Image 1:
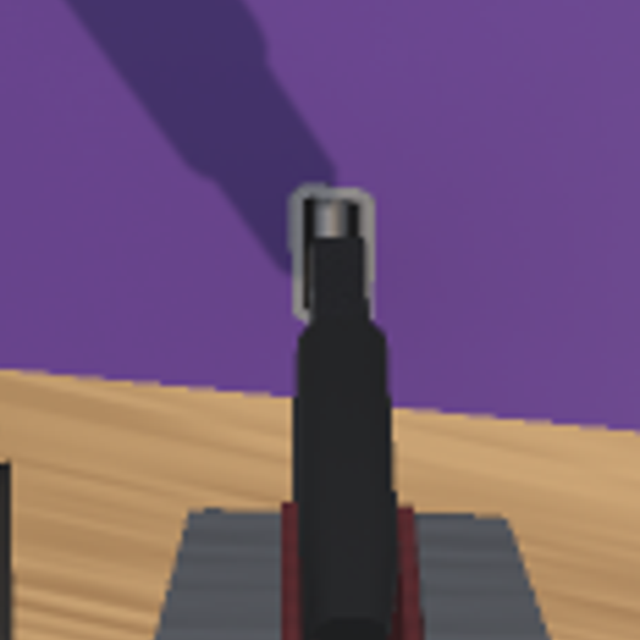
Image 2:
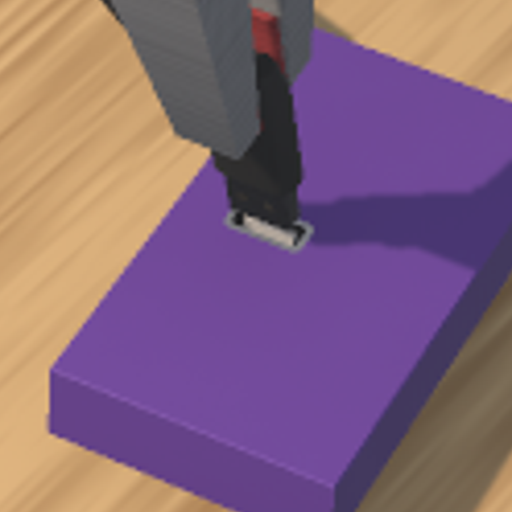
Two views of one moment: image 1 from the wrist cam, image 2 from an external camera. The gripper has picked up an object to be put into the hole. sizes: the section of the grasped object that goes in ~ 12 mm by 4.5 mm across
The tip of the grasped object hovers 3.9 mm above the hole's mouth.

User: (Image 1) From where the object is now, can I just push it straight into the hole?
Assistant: No. Swing the object's rear end 10 degrees left and 3 degrees toward the camera, pivoting on its leading end. Turn it 3 degrees counterclockwise, as seen from its rear end. Move the object 0.9 mm left. Then guide it straight in.
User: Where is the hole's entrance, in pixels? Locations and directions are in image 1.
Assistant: (332, 258)
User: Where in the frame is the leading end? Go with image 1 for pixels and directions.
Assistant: (335, 289)
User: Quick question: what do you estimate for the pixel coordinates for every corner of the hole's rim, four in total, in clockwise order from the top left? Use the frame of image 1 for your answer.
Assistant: (303, 195), (362, 200), (359, 317), (304, 312)
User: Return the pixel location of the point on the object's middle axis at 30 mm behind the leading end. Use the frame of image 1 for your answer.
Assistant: (343, 545)
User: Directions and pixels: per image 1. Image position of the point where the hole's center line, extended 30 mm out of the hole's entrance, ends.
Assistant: (276, 481)
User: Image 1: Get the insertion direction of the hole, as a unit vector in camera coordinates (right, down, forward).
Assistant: [0.17, -0.73, 0.66]
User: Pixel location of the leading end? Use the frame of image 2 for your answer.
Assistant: (265, 212)
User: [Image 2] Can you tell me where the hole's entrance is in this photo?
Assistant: (268, 225)
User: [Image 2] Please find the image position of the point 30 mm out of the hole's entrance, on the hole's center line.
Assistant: (278, 103)
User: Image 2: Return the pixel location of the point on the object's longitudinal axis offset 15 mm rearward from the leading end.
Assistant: (256, 159)
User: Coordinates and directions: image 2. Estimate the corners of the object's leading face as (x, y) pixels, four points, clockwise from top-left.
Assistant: (242, 191), (301, 214), (288, 233), (229, 209)
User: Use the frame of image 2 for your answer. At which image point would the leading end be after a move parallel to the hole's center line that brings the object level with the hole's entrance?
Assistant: (264, 227)
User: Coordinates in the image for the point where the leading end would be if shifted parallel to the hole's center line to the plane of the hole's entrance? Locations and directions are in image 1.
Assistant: (341, 263)
